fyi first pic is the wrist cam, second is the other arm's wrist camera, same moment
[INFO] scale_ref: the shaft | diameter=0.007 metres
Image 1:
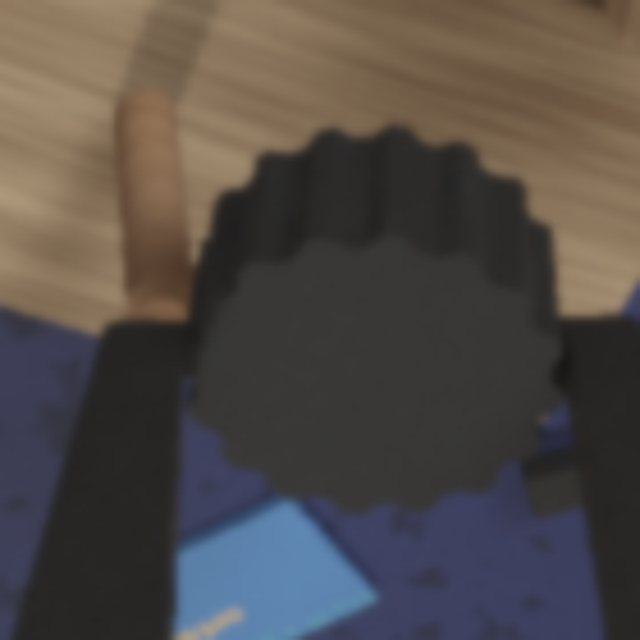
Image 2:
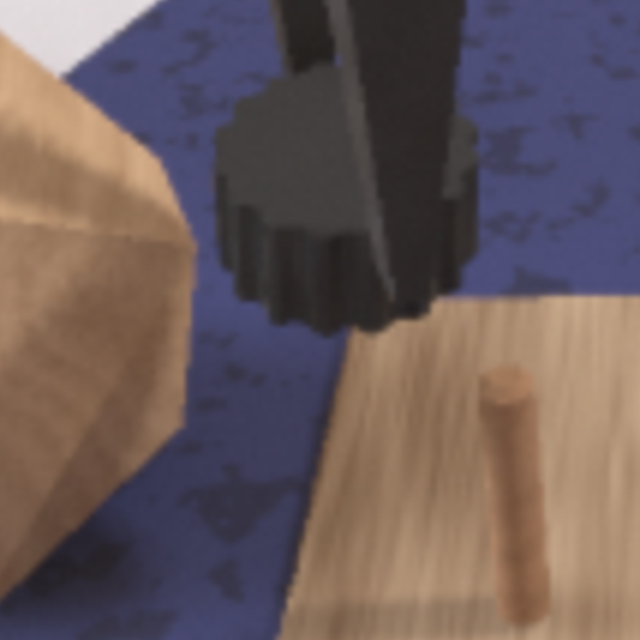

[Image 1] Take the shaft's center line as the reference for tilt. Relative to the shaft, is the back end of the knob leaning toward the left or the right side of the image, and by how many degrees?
Toward the left side, 10.3 degrees
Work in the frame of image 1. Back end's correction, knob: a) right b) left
a
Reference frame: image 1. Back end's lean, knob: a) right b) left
b
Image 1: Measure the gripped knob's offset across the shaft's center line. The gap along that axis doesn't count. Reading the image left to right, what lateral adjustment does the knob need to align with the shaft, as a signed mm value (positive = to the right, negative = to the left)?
-20 mm
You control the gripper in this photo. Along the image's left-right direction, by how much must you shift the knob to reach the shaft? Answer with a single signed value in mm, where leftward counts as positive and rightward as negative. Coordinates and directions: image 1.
+20 mm
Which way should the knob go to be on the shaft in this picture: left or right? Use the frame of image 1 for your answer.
left
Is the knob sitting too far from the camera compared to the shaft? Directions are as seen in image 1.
No
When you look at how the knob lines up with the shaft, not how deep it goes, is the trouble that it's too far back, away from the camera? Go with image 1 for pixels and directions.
No
